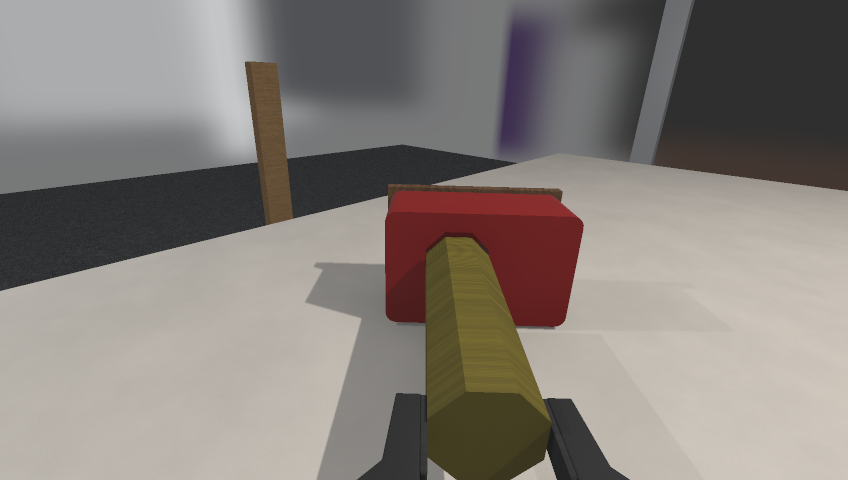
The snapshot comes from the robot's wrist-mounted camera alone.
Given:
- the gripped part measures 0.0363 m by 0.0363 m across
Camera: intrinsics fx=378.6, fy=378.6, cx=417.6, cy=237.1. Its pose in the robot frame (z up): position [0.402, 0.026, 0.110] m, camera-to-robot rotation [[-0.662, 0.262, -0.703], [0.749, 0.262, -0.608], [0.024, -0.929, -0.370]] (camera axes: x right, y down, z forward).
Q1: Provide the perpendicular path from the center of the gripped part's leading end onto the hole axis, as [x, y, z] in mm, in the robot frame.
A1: [-0.4, 0.5, -0.1]

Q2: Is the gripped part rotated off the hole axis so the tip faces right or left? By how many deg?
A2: 0.0 degrees

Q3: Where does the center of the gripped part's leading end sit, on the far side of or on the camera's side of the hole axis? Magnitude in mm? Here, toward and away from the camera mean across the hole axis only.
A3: 0.2 mm to the camera's side

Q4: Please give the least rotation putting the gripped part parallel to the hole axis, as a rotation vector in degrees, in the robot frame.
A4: [0, 0, 0]
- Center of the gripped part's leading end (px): (456, 265)
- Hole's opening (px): (456, 261)
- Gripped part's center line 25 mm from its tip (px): (460, 286)
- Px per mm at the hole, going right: 1.7
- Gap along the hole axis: 6.0 mm
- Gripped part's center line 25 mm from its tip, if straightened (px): (460, 286)
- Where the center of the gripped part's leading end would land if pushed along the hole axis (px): (455, 261)
